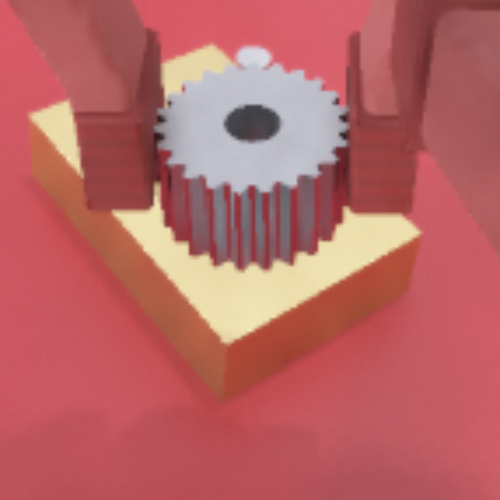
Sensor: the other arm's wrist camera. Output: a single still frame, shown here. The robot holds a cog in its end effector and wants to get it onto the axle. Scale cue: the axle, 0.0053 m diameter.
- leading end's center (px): x=254, y=200
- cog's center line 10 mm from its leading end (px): x=253, y=143
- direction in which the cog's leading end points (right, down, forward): [-0.02, 0.80, 0.60]
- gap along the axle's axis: 1.9 mm
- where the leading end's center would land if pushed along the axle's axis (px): x=253, y=210
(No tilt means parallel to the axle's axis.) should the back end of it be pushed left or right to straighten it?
right
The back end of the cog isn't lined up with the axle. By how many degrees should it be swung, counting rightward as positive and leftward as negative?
+5.1°
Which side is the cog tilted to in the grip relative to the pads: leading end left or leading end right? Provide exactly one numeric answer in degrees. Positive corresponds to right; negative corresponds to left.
0.0
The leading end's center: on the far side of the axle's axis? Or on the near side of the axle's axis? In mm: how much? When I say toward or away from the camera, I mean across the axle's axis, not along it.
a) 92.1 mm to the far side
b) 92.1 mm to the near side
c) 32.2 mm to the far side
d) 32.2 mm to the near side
d
